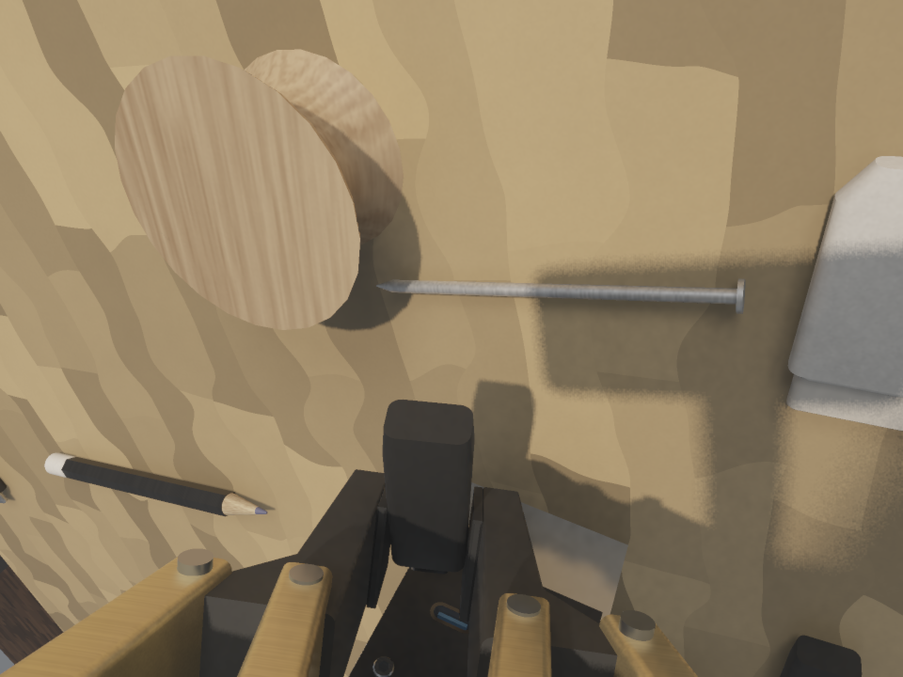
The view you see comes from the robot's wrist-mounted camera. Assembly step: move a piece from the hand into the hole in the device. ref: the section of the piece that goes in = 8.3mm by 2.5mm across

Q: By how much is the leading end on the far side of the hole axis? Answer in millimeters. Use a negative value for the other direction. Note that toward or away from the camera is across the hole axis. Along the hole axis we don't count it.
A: 4.3
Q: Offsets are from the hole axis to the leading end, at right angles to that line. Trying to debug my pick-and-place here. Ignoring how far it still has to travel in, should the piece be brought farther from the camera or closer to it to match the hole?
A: Closer
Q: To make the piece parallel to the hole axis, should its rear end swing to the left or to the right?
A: right
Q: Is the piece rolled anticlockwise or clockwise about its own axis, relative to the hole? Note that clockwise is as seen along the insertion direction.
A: anticlockwise
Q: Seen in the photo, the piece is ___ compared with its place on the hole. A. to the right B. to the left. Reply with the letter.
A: B
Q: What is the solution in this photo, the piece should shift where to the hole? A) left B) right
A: B
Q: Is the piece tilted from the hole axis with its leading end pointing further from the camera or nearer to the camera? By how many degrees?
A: further, 6°
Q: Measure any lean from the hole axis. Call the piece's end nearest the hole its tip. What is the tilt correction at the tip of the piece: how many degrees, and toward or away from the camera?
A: 6° toward the camera
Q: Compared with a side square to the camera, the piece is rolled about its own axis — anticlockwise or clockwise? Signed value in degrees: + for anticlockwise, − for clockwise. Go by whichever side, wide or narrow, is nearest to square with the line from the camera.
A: -8
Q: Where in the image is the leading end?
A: (429, 567)
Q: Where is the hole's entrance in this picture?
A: (452, 617)
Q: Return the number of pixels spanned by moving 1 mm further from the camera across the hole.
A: 4.5
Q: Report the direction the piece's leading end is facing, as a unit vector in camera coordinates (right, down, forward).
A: [-0.02, 0.71, 0.70]
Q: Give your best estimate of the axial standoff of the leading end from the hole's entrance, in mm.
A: 10.7 mm
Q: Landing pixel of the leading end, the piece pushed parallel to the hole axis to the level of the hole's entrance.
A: (426, 594)
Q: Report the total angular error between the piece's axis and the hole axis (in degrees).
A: 6°
